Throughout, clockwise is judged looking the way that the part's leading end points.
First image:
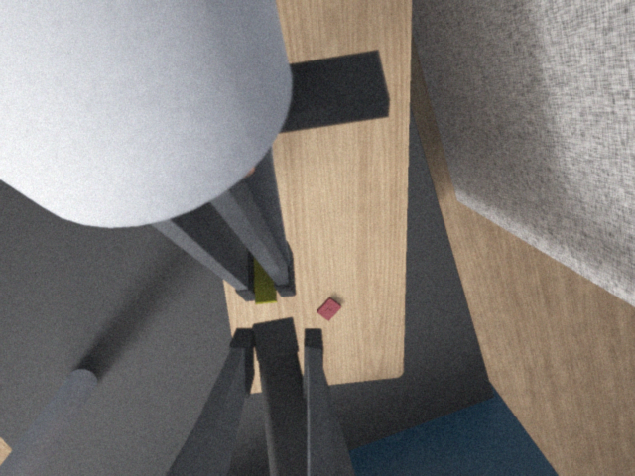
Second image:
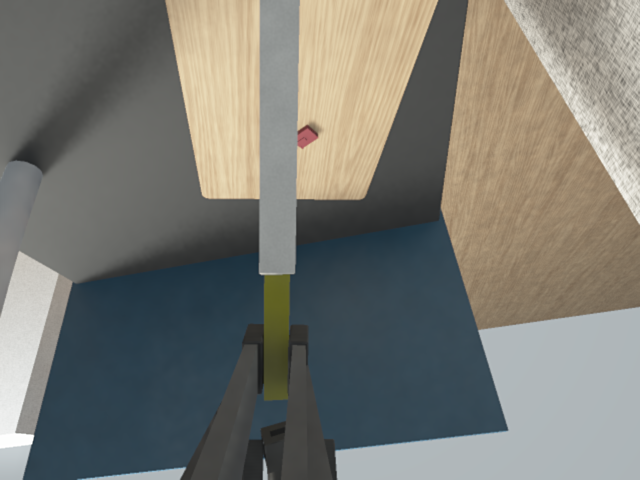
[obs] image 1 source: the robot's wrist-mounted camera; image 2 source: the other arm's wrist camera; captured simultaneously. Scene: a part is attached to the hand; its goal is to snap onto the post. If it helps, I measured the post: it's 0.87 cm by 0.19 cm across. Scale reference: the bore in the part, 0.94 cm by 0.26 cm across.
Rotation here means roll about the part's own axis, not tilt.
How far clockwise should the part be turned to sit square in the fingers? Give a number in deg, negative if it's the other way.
-9

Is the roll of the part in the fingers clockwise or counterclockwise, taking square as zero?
clockwise
